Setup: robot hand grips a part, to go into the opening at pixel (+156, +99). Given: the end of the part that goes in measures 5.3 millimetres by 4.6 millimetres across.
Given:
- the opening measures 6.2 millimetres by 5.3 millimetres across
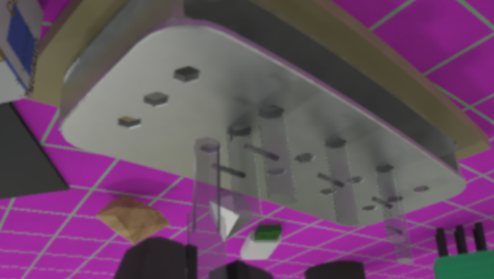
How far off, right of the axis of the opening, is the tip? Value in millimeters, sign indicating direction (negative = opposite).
10.0
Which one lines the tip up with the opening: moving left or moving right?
Left
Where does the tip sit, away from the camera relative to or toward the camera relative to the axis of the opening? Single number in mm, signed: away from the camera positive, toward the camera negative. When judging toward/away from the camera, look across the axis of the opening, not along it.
-11.7
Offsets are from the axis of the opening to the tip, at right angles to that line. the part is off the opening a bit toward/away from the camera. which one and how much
toward, 11.7 mm
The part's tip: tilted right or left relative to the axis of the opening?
Right
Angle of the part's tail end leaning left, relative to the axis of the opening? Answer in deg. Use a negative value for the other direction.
3.6
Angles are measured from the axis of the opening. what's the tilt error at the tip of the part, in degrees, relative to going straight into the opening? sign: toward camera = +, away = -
+2.4°
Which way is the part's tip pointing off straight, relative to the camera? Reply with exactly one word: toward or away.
toward
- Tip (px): [206, 142]
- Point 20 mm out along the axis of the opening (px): [158, 177]
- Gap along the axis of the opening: 18.9 mm
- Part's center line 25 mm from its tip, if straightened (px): [215, 266]
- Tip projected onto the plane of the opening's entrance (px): [201, 66]
